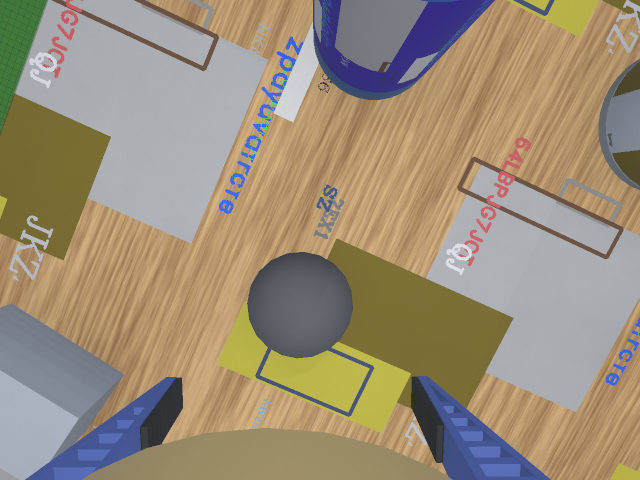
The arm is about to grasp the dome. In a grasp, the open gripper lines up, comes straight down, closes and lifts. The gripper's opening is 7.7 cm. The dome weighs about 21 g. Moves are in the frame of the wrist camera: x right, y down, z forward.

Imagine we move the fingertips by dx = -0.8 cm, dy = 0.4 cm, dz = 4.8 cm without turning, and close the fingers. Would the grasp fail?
Yes

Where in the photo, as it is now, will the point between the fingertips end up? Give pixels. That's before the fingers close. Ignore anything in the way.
(286, 360)

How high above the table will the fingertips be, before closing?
1.6 cm
